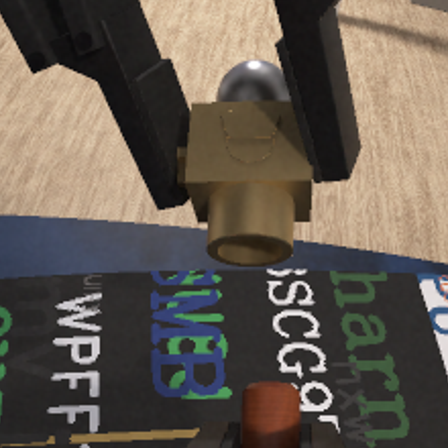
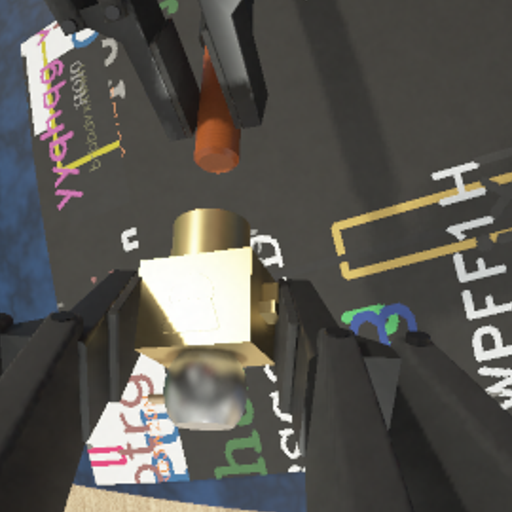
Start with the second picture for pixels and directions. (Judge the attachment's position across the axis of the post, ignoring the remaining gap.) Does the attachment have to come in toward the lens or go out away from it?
out
